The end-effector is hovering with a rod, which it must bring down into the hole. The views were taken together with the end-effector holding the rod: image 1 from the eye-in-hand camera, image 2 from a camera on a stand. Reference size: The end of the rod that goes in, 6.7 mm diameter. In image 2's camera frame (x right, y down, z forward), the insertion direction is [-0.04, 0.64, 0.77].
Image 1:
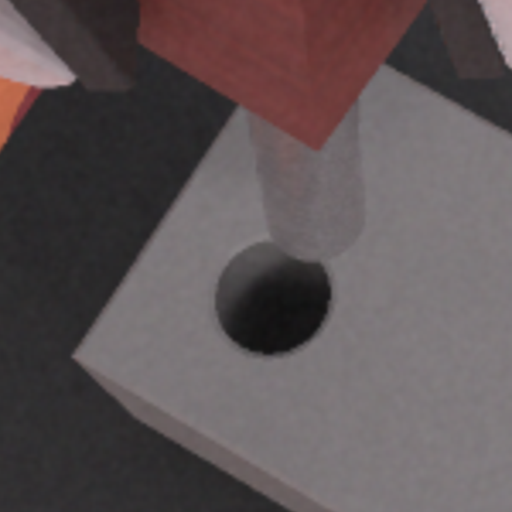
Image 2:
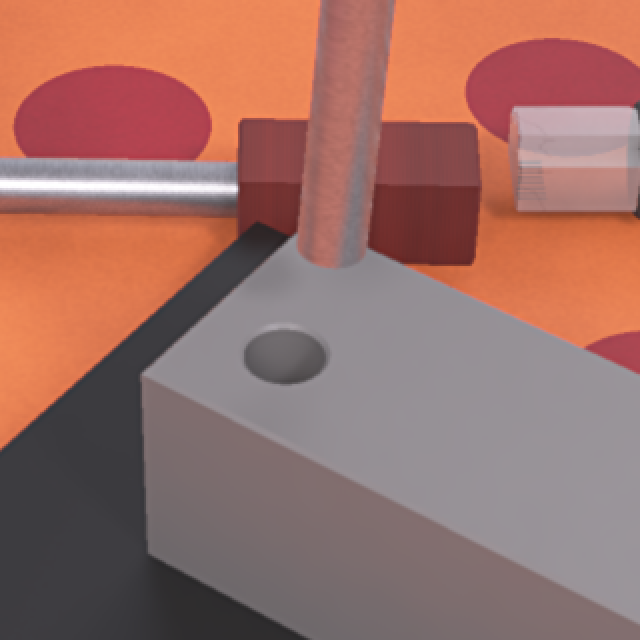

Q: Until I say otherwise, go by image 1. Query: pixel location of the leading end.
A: [316, 212]

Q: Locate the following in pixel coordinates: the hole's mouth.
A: [272, 295]

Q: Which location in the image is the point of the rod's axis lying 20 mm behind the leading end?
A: [302, 103]

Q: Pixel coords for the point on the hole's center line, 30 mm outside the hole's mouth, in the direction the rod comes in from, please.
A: [211, 182]

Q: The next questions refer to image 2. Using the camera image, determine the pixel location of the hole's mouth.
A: [284, 353]

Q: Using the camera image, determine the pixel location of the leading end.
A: [331, 247]

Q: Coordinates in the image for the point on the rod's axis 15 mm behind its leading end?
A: [345, 112]

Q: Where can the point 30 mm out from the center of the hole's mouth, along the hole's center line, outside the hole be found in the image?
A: [289, 101]

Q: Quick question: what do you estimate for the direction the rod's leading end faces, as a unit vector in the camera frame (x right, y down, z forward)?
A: [-0.10, 0.69, 0.72]

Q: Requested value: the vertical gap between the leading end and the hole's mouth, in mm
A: 11.2

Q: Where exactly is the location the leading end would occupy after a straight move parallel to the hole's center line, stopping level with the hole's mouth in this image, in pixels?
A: [328, 336]

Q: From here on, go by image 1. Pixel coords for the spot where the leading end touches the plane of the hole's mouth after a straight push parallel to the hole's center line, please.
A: [331, 252]

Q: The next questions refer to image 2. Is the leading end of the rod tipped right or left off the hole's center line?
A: Left

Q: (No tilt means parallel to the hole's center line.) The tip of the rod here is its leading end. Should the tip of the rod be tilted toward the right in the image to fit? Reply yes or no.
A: yes

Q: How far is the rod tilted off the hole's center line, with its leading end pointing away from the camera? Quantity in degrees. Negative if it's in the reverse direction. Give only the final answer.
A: -3.9

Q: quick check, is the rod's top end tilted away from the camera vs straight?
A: yes

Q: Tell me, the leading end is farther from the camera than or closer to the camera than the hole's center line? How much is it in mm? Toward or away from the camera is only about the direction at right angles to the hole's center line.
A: 2.7 mm farther

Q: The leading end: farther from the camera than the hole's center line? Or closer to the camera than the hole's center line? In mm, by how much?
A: 2.7 mm farther

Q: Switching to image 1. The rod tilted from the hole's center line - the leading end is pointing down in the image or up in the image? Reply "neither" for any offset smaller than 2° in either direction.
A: Down

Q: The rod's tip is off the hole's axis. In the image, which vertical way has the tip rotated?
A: Down
